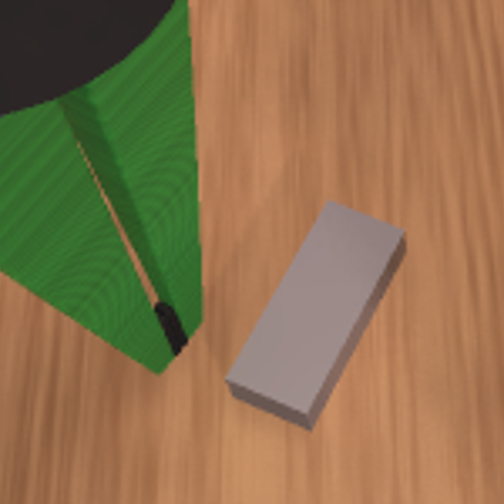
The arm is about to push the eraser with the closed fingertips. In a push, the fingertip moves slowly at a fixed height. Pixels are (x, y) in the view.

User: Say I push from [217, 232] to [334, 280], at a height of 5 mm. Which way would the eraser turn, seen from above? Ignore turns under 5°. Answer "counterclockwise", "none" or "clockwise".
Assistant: clockwise

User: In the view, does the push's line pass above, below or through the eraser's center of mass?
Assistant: Above it

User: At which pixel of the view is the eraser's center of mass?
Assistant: [319, 312]

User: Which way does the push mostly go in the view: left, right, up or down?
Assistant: right
